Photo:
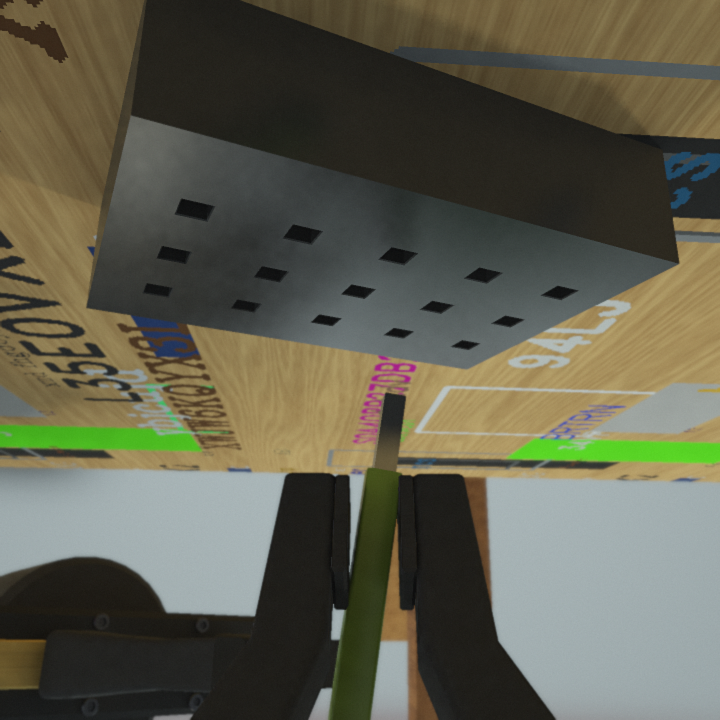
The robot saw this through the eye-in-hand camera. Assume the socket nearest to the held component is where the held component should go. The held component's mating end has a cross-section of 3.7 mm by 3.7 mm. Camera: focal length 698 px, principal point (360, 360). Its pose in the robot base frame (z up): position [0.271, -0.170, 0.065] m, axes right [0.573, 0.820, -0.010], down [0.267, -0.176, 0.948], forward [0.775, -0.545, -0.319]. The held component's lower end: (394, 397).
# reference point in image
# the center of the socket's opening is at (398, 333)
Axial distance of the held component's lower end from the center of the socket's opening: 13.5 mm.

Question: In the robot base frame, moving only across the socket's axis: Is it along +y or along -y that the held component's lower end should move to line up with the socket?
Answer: -y
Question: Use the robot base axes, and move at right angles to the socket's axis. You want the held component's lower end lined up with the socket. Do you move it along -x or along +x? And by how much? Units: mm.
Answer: +x, 4 mm
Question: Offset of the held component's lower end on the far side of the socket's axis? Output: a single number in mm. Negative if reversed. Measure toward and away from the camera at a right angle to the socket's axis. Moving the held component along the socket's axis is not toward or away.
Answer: -5
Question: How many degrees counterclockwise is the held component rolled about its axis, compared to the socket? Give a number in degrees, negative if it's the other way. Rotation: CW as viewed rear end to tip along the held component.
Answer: 18
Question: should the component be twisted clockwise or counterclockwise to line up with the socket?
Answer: clockwise
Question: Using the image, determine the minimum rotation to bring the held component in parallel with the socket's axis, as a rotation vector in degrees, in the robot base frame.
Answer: [-5, 8, 0]
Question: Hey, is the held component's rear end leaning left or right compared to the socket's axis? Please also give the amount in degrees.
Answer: left, 8°
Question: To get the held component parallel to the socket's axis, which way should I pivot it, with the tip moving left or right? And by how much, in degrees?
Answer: left, 8°
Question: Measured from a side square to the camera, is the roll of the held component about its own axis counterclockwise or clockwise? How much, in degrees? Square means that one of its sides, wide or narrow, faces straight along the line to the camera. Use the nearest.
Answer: clockwise, 7°
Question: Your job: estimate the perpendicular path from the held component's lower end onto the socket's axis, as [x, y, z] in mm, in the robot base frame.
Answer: [4.4, -1.6, 0.0]
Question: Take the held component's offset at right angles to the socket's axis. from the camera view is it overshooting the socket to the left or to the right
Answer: to the left
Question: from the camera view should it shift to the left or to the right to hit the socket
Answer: to the right
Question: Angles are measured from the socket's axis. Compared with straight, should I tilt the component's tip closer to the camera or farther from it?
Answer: Closer to the camera.
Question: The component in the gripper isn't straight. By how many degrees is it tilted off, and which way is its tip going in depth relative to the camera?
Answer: 4°, tip away from the camera
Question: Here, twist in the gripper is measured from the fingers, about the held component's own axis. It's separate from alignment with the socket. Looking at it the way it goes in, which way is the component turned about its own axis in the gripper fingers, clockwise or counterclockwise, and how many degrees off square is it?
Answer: 8° clockwise
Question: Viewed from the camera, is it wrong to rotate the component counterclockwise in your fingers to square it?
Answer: No
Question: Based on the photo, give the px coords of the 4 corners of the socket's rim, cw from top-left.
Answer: (384, 335), (394, 328), (413, 331), (403, 338)
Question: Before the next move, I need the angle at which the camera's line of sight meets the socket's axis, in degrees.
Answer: 69°
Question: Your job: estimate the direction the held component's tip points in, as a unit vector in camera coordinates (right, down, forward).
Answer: [0.15, -0.92, 0.37]
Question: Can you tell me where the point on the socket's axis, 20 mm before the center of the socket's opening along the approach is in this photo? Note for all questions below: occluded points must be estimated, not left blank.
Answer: (399, 440)
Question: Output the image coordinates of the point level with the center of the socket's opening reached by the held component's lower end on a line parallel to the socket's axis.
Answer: (393, 324)
